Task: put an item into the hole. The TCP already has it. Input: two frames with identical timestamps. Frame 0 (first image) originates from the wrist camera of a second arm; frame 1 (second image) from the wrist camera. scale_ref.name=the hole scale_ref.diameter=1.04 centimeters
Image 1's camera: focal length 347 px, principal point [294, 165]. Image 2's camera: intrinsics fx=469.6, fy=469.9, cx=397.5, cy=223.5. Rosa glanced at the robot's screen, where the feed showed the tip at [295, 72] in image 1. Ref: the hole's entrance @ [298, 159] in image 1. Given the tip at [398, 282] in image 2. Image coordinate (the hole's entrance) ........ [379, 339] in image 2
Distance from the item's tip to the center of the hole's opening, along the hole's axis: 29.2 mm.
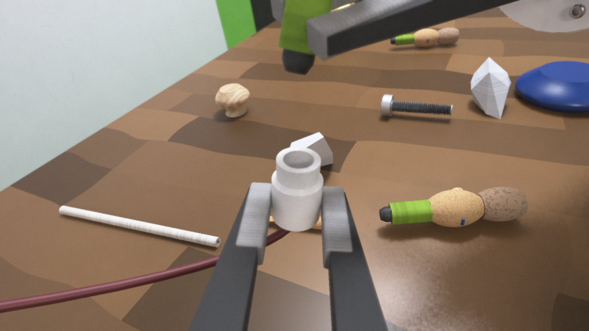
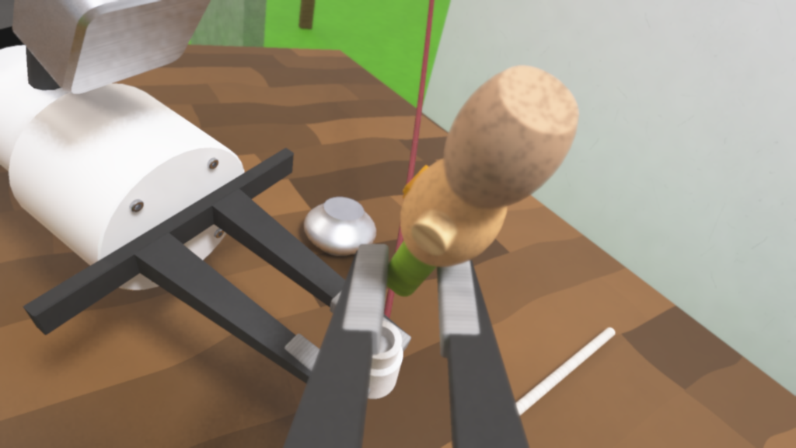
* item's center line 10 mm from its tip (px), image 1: [302, 35]
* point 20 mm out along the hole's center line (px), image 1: [301, 104]
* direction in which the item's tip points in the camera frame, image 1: [-0.19, 0.92, 0.34]
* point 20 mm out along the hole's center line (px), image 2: [386, 303]
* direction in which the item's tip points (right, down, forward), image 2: [-0.28, 0.47, 0.84]
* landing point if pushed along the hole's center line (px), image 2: [386, 337]
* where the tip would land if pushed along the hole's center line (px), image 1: [292, 156]
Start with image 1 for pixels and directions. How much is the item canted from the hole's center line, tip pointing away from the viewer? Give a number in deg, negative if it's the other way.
-16
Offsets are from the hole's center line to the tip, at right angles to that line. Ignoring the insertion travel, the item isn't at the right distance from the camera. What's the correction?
Bring it closer to the camera.
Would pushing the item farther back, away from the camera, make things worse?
Yes
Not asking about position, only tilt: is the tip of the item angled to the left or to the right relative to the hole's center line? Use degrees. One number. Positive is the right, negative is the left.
-9
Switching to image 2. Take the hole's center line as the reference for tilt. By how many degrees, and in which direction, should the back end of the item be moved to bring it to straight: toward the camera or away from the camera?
15°, away from the camera
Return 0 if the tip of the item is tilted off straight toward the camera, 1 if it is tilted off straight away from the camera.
1
